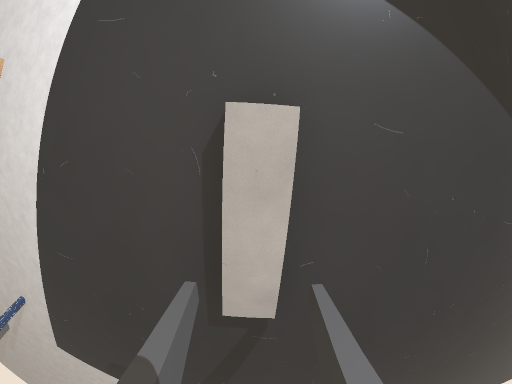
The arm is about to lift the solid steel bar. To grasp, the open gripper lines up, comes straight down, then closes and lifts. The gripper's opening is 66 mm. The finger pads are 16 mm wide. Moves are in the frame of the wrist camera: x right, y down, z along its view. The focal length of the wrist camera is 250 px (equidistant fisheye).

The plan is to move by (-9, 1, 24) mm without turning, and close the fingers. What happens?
It swings in the fingers, since they grip too far from its center of mass.

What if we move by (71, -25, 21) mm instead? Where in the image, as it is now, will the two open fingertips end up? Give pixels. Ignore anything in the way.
(312, 242) and (397, 239)

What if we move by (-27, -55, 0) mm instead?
(151, 198) and (264, 201)

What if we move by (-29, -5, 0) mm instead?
(152, 279) and (260, 286)

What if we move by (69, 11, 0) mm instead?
(312, 306) and (404, 296)

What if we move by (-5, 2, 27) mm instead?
(199, 278) and (294, 280)

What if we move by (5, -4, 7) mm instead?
(208, 280) and (315, 282)

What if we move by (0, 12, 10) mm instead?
(202, 302) and (304, 304)
